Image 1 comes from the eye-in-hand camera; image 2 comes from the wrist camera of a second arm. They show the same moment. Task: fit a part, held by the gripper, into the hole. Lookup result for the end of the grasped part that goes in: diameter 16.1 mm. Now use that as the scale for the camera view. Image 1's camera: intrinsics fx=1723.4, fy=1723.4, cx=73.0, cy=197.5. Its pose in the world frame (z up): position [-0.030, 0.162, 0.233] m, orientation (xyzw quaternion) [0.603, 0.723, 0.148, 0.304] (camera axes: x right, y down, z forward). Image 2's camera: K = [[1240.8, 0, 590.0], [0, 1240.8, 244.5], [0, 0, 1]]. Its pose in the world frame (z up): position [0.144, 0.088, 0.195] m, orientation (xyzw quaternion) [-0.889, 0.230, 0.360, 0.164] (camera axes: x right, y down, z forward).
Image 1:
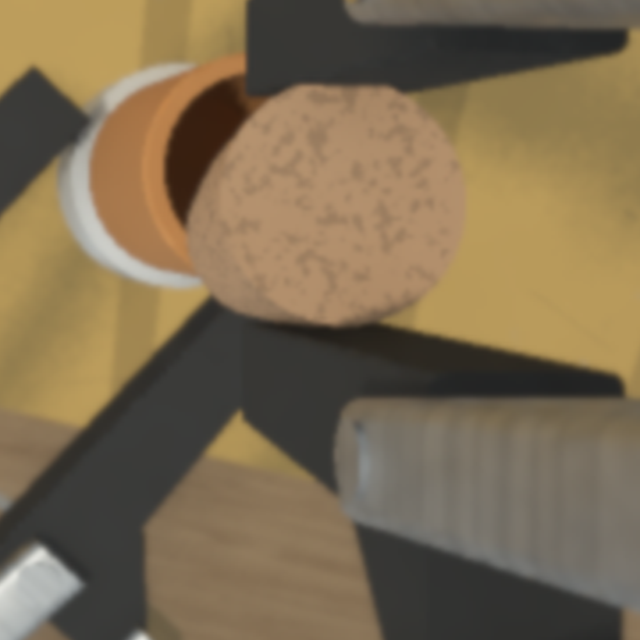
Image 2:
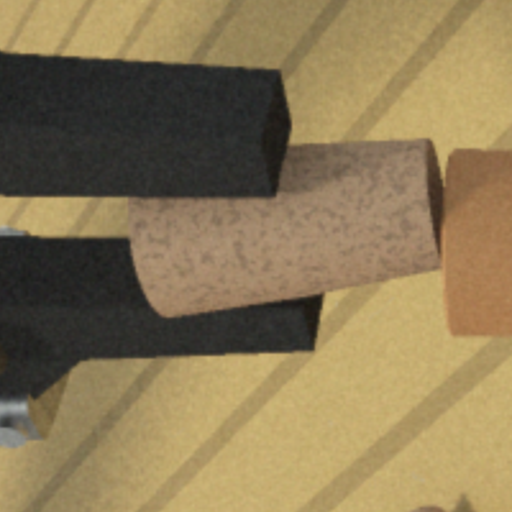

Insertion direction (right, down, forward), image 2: [1.00, 0.01, 0.01]

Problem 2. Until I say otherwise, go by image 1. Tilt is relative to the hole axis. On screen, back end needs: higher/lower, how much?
Lower, 6°

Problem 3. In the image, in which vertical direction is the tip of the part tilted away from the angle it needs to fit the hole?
Down
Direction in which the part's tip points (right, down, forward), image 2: [0.99, -0.12, -0.01]

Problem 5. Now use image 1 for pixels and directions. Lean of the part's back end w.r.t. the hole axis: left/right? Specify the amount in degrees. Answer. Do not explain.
5° left

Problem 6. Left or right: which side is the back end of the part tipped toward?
Left
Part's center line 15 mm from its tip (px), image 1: (301, 220)
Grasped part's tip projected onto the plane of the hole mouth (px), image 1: (264, 235)
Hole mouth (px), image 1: (259, 169)
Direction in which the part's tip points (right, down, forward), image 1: [-0.07, 0.10, 0.99]
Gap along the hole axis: 1.0 mm
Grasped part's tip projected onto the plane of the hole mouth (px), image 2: (447, 203)
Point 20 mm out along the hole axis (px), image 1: (327, 164)
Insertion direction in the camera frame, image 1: [-0.15, 0.00, 0.99]
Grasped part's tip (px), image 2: (437, 203)

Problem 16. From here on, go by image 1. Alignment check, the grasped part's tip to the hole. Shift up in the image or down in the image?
Up
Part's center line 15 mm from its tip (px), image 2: (297, 220)
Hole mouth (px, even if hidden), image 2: (451, 242)
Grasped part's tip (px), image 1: (267, 236)
